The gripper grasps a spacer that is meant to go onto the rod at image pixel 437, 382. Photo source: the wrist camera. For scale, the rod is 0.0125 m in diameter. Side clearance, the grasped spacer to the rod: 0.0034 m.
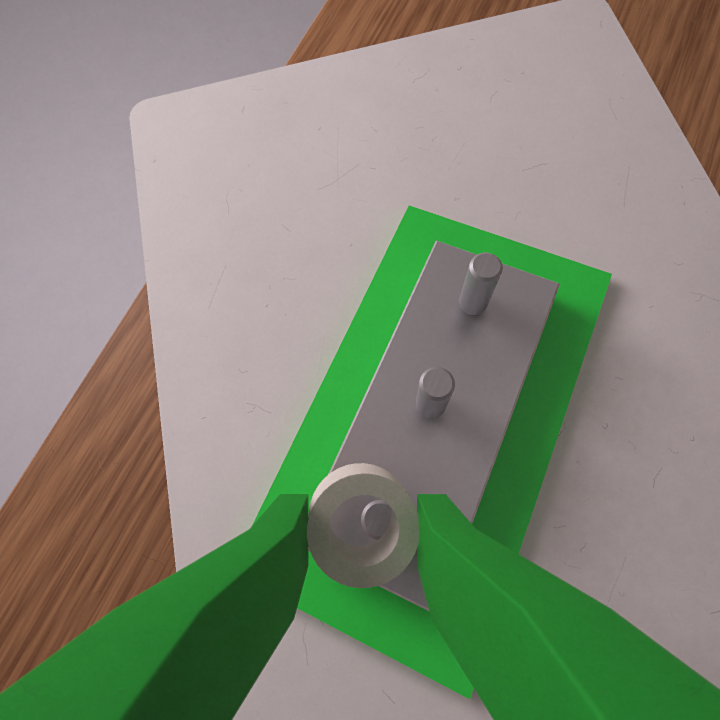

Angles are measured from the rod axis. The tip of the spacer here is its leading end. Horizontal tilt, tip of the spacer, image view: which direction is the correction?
Right
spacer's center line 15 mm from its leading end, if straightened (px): (356, 513)
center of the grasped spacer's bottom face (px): (359, 513)
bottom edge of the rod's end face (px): (438, 397)

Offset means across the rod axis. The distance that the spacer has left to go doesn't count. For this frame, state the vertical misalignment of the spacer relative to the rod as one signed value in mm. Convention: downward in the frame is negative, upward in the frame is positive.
-43.7 mm

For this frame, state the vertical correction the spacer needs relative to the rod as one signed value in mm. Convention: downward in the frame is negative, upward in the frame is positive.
+43.7 mm

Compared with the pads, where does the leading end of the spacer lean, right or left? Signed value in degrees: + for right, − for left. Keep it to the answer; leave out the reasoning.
-4

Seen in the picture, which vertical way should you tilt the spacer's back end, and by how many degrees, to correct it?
Up, 17°

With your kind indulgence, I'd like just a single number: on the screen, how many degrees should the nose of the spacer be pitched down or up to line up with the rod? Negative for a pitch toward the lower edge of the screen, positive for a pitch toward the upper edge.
-17°
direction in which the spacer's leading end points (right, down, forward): [-0.08, 0.03, 1.00]
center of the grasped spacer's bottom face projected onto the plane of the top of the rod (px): (361, 514)
